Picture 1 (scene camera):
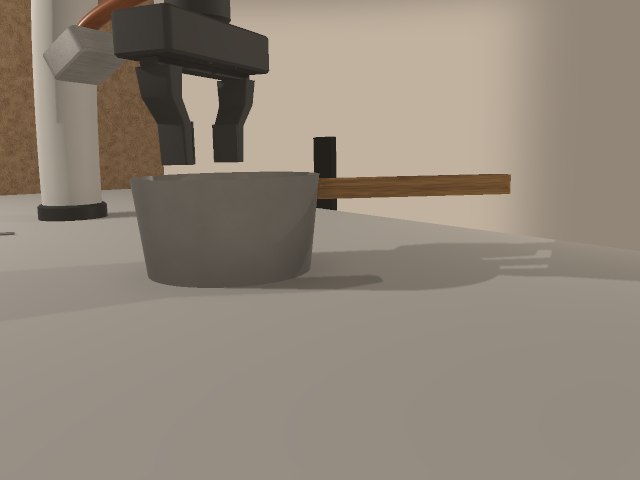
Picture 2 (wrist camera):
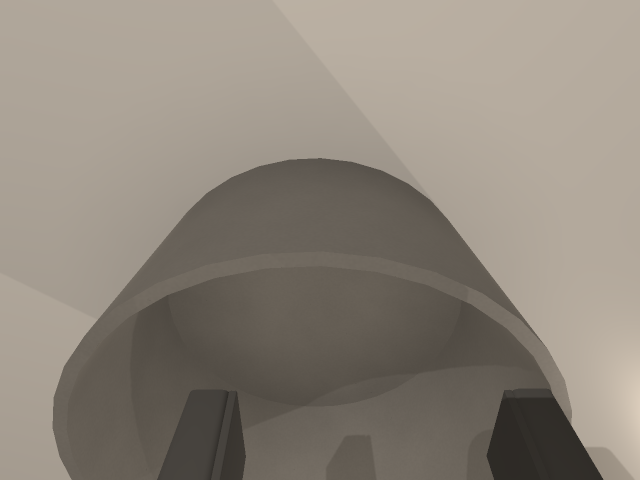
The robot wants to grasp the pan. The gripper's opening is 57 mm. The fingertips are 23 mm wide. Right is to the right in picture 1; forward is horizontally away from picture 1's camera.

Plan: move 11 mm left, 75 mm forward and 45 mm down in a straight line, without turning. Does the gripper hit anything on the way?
Yes.
